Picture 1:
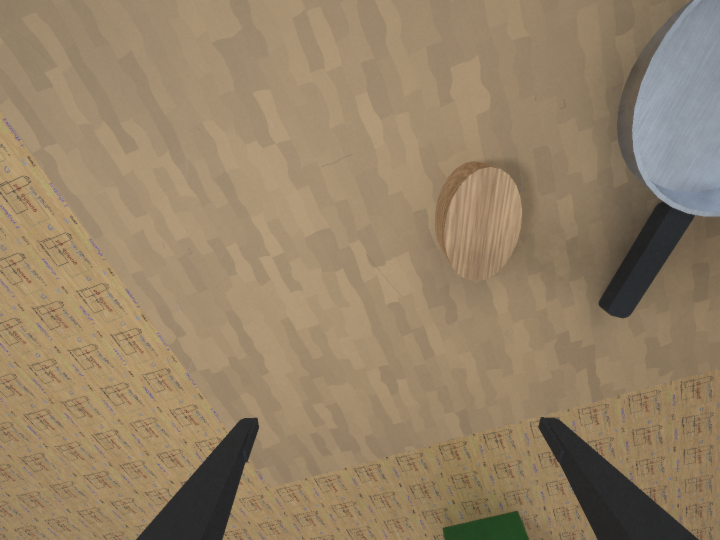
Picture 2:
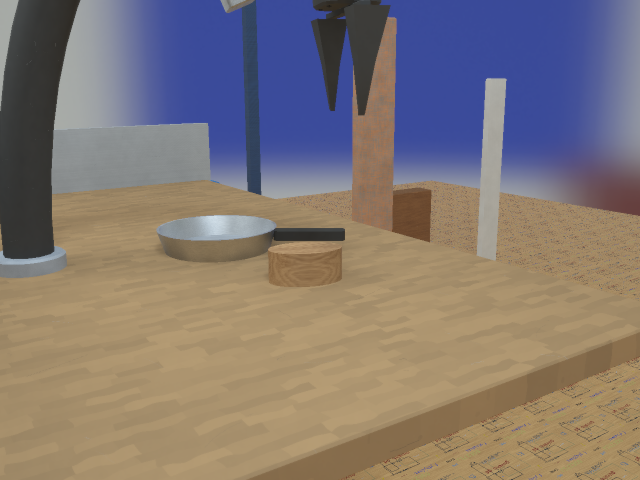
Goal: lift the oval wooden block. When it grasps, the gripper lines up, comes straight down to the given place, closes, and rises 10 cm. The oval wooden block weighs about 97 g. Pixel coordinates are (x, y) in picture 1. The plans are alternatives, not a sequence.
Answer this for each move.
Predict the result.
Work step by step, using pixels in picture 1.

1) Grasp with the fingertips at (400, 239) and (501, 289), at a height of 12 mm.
Way in: clear.
The fingers overlap it by 28 mm from their tips.
They only catch its edge, so the first finger pushes it aside.
Answer: A finger catches its edge, and pushes it aside.

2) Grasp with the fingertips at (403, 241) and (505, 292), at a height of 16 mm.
Way in: clear.
The fingers overlap it by 24 mm from their tips.
They meet a corner or a slope.
That's too steep for friction to hold.
Answer: It slips out as the fingers close.

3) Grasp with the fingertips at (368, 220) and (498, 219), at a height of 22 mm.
Way in: a finger hits the oval wooden block at (506, 228).
Answer: A finger hits the oval wooden block on the way in.

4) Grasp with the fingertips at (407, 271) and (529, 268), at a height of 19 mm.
Way in: clear.
The fingers overlap it by 21 mm from their tips.
They meet a corner or a slope.
That's too steep for friction to hold.
Answer: It slips out as the fingers close.
